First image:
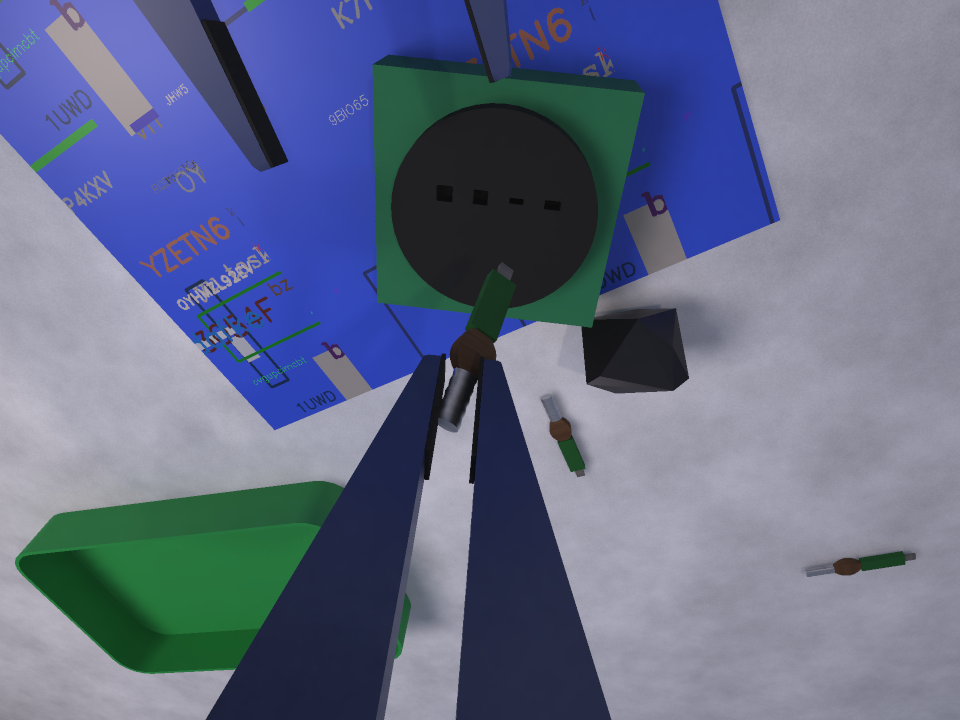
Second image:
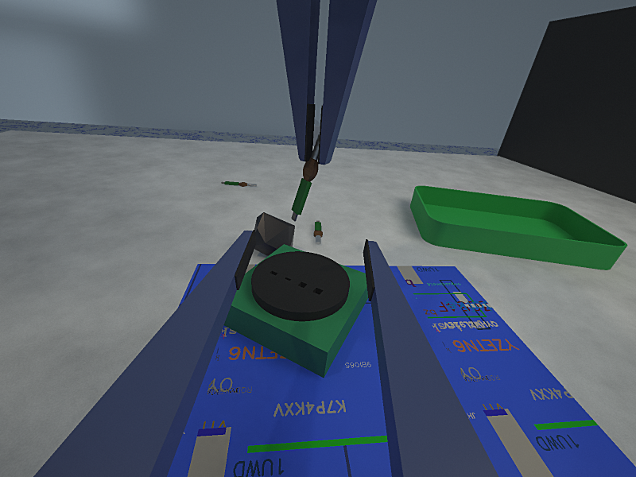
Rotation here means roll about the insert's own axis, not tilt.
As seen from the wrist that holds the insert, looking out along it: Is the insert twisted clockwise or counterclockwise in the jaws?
Clockwise
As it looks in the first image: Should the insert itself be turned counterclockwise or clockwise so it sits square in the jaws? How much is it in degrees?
31 degrees counterclockwise
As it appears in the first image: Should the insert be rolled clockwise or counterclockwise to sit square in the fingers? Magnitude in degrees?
31 degrees counterclockwise
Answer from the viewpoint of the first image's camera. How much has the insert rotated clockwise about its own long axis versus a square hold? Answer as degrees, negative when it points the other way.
31
